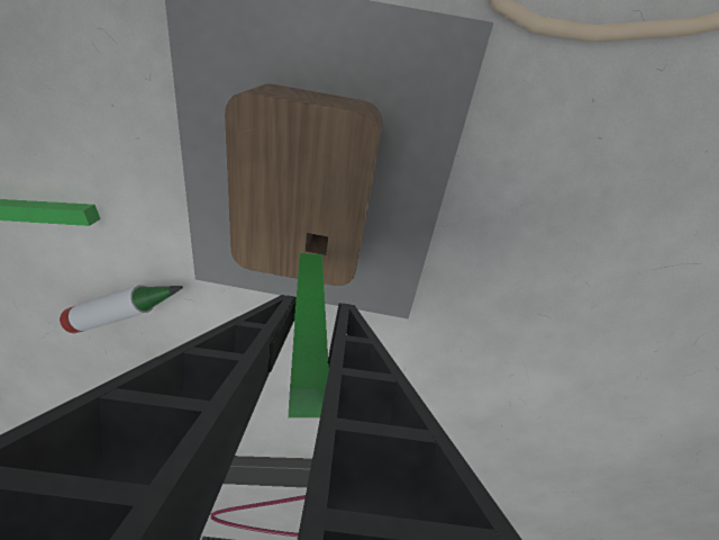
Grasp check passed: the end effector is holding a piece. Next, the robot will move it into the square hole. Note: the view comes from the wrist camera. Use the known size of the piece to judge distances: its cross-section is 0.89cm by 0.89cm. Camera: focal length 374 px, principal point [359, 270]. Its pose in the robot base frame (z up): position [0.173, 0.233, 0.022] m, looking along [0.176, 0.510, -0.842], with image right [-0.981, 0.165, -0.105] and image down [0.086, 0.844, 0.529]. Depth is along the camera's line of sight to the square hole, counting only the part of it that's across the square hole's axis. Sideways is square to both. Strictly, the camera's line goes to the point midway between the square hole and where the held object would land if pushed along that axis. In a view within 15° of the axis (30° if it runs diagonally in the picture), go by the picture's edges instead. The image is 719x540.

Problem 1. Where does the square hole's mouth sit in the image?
[316, 244]
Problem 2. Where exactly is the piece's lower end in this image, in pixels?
[310, 263]
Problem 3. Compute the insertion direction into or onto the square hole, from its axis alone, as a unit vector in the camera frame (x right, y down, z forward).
[0.10, -0.53, 0.84]
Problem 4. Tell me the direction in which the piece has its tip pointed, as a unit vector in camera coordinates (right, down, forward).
[-0.11, -0.45, 0.89]
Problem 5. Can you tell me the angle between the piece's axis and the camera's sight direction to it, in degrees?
26
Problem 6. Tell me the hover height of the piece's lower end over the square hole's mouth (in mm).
16.4
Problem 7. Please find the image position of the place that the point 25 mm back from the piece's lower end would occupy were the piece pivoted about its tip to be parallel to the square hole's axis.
[294, 301]
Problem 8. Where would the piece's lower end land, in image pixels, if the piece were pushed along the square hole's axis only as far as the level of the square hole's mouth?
[318, 244]
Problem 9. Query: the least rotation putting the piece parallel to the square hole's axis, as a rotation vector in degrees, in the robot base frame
[-3, 13, 0]
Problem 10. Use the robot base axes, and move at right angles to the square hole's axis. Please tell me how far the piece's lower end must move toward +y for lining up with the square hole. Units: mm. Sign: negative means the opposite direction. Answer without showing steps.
-0.2
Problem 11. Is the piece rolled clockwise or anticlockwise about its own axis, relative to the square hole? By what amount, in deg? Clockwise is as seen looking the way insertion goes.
1° anticlockwise
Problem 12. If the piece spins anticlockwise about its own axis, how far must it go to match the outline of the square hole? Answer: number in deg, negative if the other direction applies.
-1
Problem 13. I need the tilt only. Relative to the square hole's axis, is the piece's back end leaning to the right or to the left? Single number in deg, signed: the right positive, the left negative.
9
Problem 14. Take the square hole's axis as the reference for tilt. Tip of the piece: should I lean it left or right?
Right.
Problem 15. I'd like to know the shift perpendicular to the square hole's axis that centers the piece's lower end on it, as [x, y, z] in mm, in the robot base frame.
[0.6, -0.2, 0.0]
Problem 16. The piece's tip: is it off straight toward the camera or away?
Away, by 10°.
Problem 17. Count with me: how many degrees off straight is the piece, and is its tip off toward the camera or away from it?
10 degrees, away from the camera.
